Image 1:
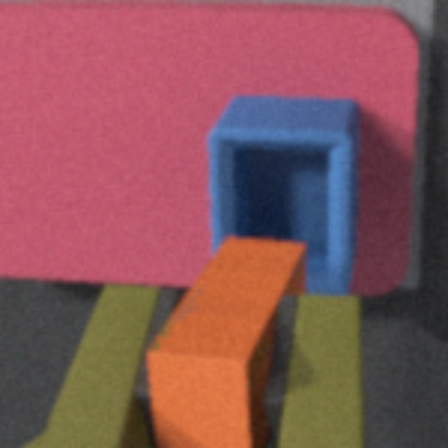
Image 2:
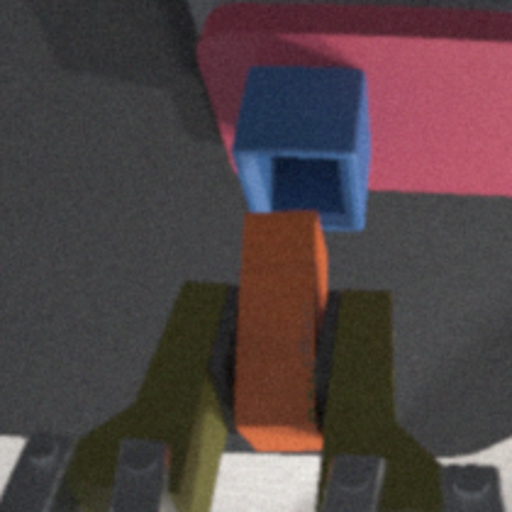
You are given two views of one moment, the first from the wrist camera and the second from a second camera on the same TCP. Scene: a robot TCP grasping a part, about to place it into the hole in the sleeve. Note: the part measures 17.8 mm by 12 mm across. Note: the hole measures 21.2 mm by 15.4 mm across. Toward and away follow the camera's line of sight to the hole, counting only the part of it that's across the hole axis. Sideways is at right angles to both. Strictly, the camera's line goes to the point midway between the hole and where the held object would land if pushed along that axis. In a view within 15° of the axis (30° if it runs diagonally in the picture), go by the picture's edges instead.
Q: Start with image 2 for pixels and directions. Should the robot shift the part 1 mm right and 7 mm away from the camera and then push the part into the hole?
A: No. Tilt the part's rear end 5° left, pivoting on its tip. Then make that move, and slide it straight in.
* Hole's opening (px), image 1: [279, 216]
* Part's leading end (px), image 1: [267, 295]
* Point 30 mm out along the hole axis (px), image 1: [248, 305]
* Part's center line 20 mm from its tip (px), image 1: [233, 360]
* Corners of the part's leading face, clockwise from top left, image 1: [226, 237], [306, 243], [307, 351], [231, 344]
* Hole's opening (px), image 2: [300, 193]
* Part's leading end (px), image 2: [287, 235]
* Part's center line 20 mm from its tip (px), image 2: [284, 345]
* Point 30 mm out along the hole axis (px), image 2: [281, 343]
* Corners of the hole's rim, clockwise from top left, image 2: [251, 161], [336, 164], [345, 222], [269, 219]
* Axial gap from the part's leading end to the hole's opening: 13 mm
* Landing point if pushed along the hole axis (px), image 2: [296, 172]
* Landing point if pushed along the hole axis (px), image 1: [279, 258]

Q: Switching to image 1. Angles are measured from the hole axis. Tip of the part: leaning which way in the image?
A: Right

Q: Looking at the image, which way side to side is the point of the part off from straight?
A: Right

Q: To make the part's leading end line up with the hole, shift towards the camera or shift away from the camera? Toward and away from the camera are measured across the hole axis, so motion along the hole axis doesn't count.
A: Towards

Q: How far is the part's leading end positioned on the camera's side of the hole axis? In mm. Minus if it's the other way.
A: -7
